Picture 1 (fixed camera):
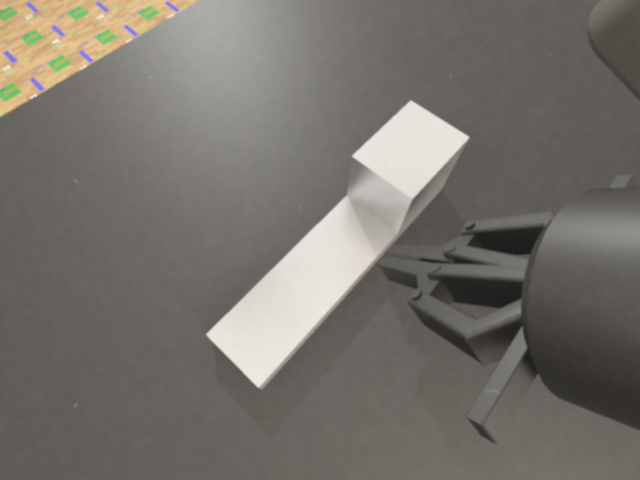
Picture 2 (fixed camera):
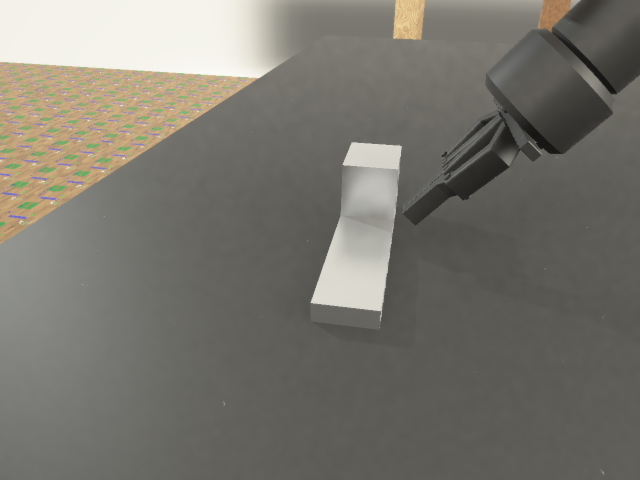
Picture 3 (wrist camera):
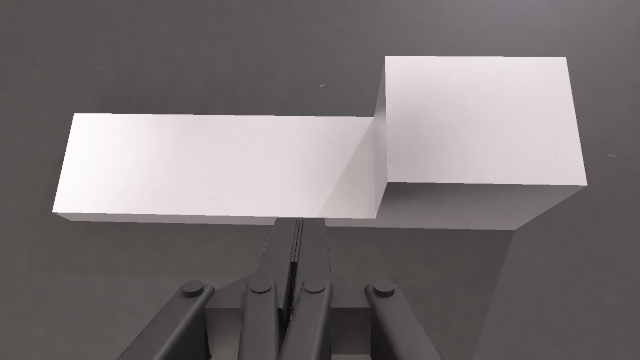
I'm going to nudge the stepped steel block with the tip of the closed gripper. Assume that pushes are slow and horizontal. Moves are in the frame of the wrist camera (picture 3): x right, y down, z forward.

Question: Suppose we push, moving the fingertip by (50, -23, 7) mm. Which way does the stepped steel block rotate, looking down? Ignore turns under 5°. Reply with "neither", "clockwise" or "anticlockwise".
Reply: anticlockwise
